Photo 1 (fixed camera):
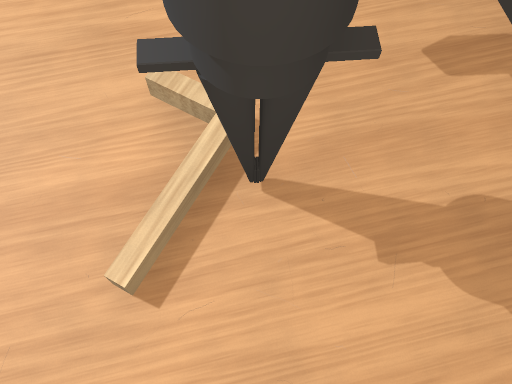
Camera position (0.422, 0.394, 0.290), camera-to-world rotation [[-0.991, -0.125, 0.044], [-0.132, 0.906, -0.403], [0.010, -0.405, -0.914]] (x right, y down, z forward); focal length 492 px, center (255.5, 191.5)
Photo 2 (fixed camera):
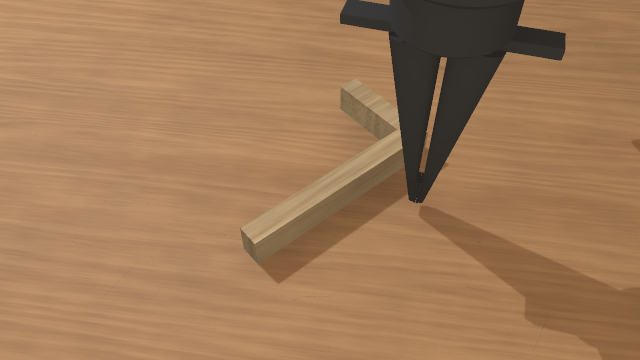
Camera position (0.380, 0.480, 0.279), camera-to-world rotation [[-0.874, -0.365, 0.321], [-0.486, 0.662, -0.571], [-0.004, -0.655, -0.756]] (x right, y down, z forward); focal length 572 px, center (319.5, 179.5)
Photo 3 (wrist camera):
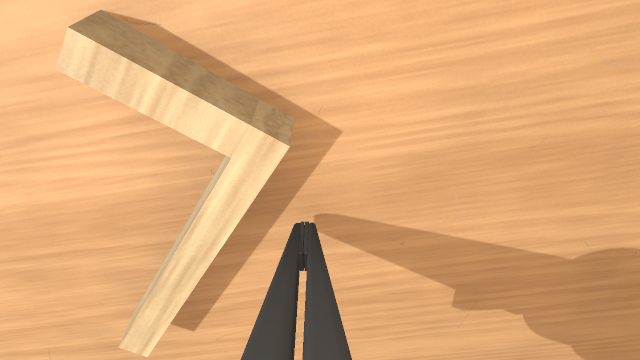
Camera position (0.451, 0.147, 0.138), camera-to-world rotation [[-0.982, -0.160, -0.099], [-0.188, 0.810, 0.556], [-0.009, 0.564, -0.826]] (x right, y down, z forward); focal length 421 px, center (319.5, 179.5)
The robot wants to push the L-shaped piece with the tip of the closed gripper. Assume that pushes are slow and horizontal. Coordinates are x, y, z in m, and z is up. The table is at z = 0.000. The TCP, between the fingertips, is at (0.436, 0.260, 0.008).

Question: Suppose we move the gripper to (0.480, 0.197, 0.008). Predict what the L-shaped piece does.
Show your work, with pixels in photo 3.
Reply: The push goes from (305, 230) to (201, 59).
In photo 3, it goes mostly up.
The center of mass is at (188, 208).
The push's line passes right of the center of mass.
Pushing up, right of the center of mass, turns it counterclockwise.
Answer: It slides, and turns counterclockwise by about 25° (seen from above).

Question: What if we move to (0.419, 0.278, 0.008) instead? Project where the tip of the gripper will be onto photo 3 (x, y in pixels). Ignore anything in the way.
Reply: (337, 267)

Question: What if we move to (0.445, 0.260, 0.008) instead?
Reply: (284, 226)
